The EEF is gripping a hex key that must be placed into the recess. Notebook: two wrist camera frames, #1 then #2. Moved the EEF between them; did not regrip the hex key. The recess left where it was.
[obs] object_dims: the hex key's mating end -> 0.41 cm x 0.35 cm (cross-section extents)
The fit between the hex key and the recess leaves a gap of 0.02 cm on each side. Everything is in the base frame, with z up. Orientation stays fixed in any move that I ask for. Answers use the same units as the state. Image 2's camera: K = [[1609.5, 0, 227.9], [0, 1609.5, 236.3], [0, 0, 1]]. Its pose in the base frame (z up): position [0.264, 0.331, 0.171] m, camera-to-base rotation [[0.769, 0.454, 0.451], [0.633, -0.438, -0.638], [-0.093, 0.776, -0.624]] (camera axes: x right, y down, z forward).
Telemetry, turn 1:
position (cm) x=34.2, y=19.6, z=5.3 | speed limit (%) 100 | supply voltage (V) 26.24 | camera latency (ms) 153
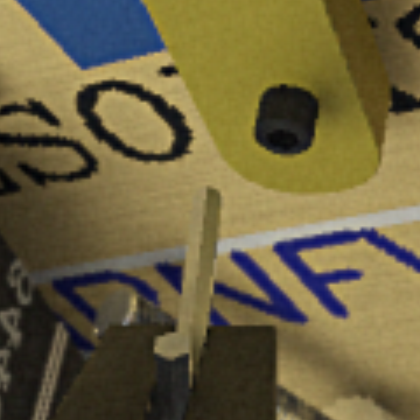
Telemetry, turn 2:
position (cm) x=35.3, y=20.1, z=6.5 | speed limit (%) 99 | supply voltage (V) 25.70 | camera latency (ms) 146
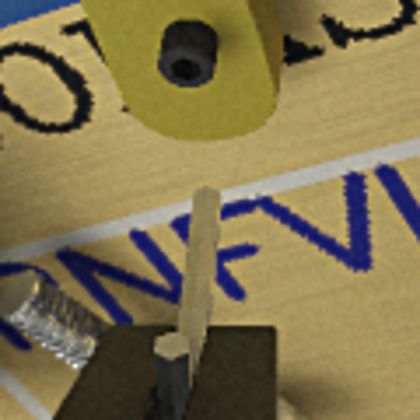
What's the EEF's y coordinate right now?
20.1 cm
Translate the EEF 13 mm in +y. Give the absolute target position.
x=35.3, y=21.4, z=6.5
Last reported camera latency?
146 ms
